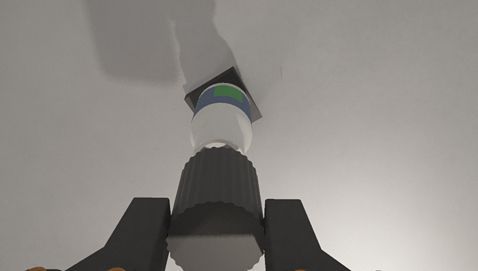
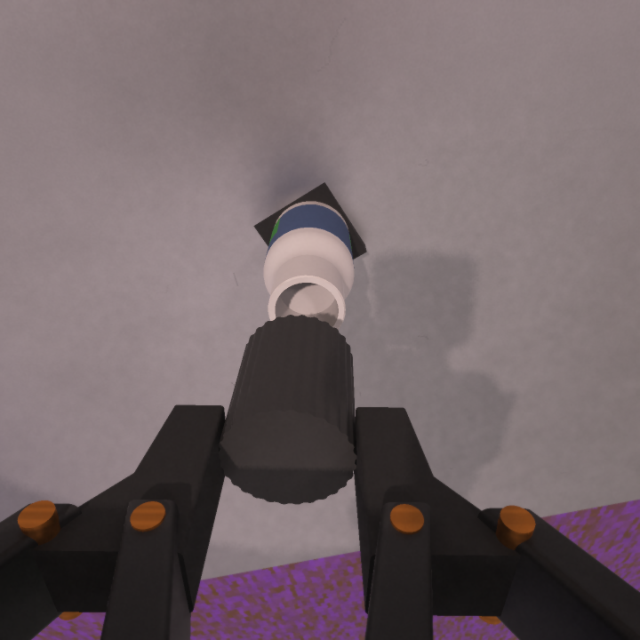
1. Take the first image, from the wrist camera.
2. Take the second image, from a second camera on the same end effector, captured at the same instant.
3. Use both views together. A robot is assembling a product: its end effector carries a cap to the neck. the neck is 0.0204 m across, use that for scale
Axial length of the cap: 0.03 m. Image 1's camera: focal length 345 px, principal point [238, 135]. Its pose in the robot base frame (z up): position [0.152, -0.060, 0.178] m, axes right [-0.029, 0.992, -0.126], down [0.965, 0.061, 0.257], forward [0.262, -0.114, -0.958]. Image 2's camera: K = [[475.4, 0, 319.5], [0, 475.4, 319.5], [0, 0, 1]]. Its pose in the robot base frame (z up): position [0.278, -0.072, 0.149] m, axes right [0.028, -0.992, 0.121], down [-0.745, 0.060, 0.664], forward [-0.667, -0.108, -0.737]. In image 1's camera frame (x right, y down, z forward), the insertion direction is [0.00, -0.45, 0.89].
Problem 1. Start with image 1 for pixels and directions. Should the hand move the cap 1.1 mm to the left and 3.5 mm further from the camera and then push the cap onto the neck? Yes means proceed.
No. Tilt the cap's rear end 3.1 deg further from the camera, pivoting on its leading end. Then make that move, and guide it straight on.
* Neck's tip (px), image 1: [218, 162]
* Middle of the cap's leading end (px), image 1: [219, 180]
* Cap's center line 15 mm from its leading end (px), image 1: [218, 208]
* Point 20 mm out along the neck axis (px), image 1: [214, 193]
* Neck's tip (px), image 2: [306, 311]
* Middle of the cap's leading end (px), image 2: [298, 360]
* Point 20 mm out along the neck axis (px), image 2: [304, 354]
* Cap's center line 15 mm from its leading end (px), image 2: [293, 404]
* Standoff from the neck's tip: 17.5 mm
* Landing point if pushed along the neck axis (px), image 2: [301, 322]
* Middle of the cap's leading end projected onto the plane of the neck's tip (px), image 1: [221, 154]
